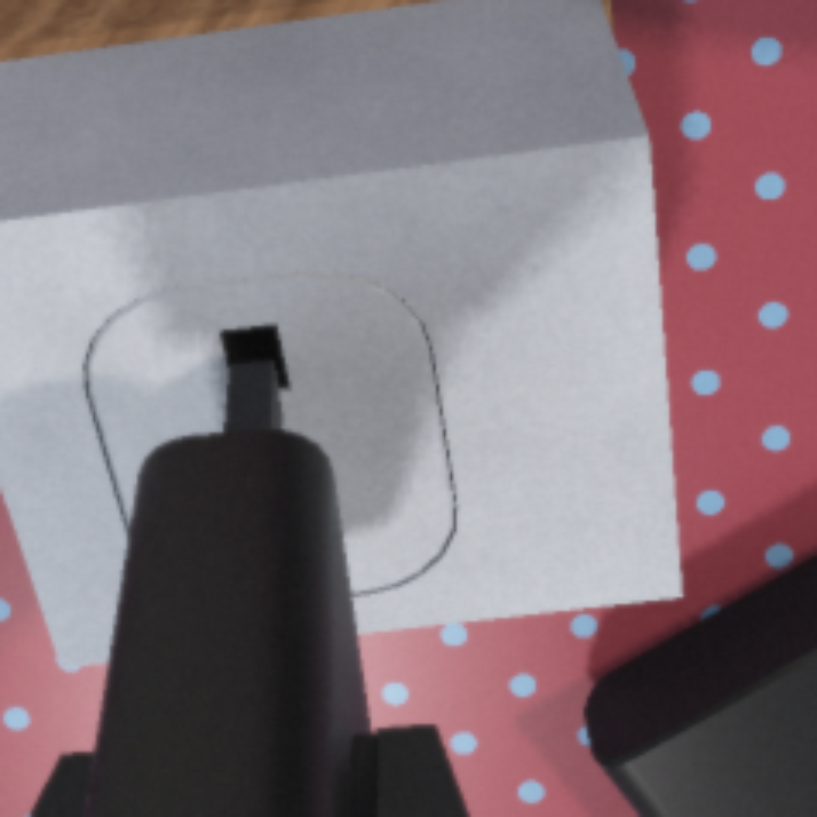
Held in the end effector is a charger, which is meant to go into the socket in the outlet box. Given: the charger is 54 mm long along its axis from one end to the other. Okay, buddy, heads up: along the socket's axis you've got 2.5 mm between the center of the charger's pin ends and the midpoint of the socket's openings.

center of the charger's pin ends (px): [272, 478]
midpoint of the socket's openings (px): [275, 451]
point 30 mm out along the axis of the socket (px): [262, 731]
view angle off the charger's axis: 44°
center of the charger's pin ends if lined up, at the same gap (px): [274, 470]
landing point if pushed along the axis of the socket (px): [273, 459]
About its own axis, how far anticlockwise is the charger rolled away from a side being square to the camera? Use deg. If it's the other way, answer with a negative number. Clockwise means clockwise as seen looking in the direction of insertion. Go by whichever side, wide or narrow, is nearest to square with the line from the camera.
9
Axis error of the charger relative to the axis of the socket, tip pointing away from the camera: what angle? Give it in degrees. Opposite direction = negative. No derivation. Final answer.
0
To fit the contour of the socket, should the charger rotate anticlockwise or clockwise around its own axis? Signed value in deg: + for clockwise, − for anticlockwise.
-2
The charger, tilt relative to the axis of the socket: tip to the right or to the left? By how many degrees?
0°
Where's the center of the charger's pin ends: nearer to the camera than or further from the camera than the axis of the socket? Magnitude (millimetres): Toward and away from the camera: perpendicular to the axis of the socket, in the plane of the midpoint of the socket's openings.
further, 1.0 mm
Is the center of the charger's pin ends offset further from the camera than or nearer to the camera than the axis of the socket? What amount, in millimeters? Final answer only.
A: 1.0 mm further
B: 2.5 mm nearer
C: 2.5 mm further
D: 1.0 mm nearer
A
